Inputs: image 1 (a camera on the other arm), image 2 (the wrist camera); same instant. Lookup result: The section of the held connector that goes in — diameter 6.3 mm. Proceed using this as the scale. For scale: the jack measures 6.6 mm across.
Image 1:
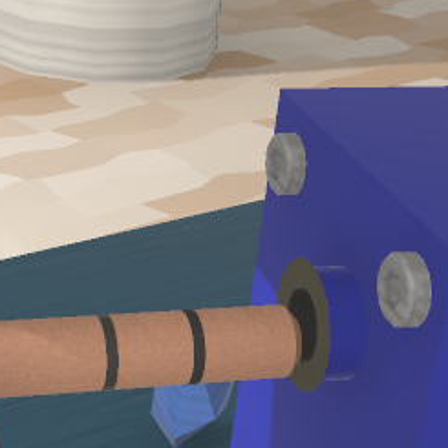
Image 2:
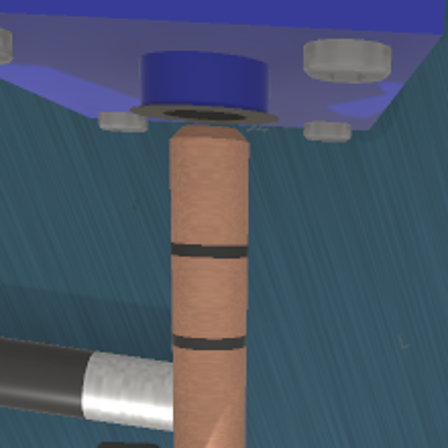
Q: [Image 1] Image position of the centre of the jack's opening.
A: [302, 324]
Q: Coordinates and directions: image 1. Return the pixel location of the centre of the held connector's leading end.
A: [291, 340]
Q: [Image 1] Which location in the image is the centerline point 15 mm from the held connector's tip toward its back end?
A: [125, 351]
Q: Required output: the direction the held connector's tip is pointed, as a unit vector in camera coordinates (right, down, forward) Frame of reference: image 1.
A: [0.97, -0.05, 0.23]
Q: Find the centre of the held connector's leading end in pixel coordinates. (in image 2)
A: [209, 128]
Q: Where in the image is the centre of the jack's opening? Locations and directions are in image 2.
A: [205, 115]
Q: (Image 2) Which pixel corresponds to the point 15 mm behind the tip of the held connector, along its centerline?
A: [209, 315]
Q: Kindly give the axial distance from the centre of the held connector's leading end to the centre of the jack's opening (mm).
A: 0.8
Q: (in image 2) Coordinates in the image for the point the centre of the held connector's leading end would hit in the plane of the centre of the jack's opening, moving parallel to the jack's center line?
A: [209, 117]
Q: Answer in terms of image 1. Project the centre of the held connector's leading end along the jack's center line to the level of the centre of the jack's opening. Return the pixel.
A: [301, 339]
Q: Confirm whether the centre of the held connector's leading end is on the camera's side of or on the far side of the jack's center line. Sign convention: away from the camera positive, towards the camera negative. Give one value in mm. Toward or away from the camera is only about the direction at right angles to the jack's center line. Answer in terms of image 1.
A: 0.5
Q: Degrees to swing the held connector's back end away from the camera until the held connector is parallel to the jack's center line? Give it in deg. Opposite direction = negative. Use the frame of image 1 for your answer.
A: 0
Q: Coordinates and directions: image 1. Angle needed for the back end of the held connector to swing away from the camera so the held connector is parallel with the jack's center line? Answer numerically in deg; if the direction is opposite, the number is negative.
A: 0
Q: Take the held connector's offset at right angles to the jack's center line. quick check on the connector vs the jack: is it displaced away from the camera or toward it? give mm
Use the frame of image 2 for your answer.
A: away from the camera, 1.3 mm
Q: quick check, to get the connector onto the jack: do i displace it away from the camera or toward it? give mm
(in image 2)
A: toward the camera, 1.3 mm
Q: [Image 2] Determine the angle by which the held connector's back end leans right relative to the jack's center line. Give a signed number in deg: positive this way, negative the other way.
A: 0
